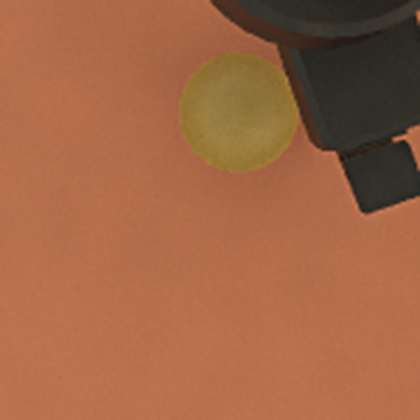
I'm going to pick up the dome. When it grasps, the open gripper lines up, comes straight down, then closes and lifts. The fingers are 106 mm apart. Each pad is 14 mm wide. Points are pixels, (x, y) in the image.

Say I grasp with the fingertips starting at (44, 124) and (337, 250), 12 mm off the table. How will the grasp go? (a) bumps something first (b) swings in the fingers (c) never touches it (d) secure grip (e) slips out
c
